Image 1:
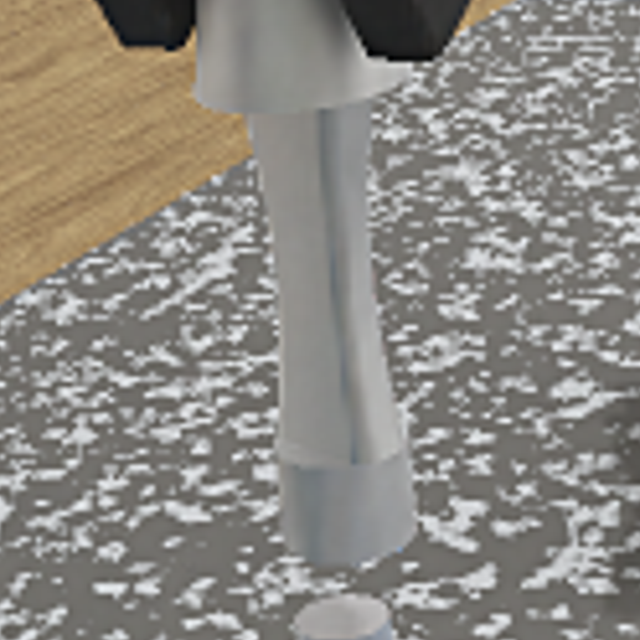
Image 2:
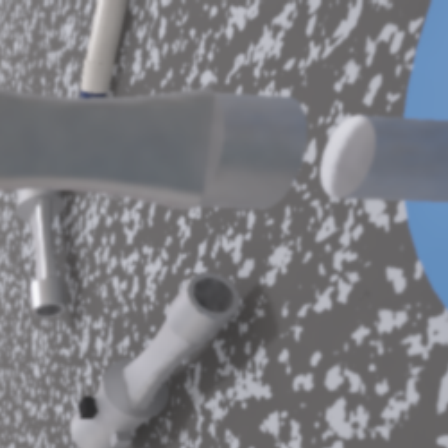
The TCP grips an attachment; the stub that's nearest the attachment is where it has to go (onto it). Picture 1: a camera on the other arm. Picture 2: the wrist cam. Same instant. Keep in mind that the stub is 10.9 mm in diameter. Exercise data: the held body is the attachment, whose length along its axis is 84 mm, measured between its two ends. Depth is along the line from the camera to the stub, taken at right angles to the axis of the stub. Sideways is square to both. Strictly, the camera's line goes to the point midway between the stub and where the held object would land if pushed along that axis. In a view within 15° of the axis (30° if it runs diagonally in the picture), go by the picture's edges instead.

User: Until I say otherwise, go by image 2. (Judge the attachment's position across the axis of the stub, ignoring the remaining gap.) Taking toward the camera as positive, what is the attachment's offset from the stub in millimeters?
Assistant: -2.3 mm
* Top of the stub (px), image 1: (342, 617)
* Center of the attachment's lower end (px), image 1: (350, 535)
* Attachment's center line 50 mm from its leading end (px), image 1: (304, 91)
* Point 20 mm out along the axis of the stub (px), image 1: (324, 458)
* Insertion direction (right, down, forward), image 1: [0.14, 0.84, 0.52]
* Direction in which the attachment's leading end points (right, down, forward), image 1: [0.14, 0.84, 0.52]
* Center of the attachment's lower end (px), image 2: (274, 154)
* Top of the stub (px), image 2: (346, 157)
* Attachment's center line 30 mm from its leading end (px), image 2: (72, 145)
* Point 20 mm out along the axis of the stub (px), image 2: (213, 151)
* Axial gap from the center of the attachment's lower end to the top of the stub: 9.6 mm
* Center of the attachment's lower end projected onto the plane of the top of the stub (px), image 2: (336, 157)
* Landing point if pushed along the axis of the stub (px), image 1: (358, 610)
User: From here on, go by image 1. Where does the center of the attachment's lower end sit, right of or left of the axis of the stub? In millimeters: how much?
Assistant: Right, 1.9 mm
